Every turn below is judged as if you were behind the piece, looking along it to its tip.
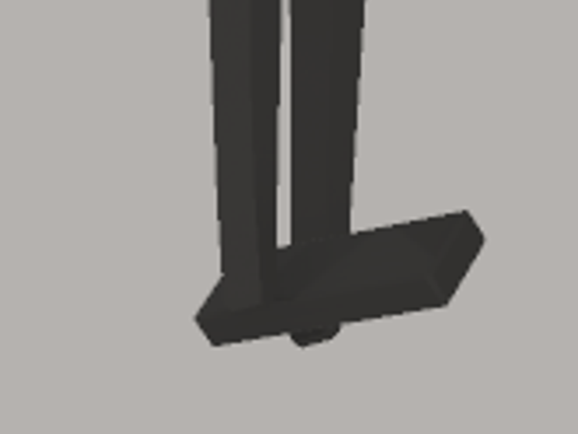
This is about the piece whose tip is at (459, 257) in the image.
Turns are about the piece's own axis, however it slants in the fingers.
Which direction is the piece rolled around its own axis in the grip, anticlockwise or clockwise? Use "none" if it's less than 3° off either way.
anticlockwise

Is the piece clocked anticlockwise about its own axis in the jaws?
yes
